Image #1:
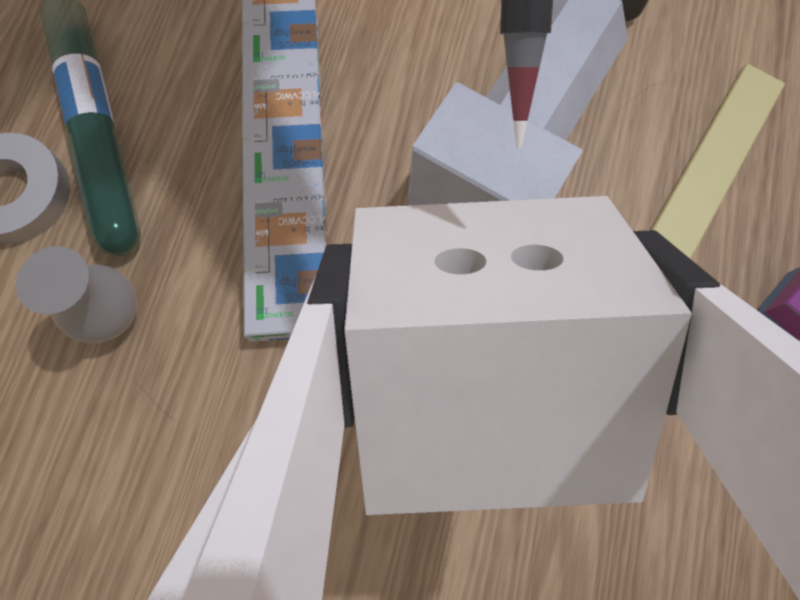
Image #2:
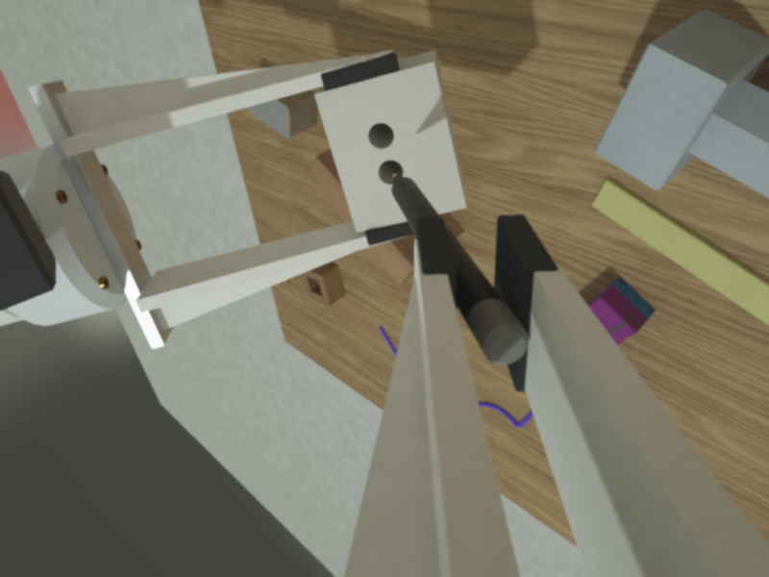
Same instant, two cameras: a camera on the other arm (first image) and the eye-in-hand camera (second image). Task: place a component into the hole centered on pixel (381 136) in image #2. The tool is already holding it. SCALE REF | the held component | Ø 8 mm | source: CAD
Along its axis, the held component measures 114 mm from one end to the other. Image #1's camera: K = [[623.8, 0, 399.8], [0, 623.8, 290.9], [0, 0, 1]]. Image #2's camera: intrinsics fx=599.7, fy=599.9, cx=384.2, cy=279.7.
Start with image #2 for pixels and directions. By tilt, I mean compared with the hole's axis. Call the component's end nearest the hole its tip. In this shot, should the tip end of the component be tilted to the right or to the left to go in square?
It should be tilted to the right.
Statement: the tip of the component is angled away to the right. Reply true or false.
false
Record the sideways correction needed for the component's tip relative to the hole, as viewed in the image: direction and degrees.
Right, 14°
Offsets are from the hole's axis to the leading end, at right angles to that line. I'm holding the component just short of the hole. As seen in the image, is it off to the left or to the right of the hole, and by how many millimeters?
To the right, 6 mm
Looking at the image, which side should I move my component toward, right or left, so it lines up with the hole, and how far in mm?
Left, 6 mm
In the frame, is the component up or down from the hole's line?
It's down from the line in the frame.
